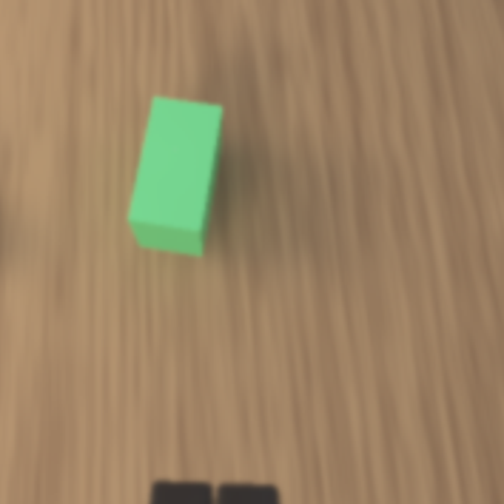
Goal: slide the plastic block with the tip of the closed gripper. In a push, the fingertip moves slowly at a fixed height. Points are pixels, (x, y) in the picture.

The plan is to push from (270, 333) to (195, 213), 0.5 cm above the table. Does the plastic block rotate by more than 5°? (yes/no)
yes
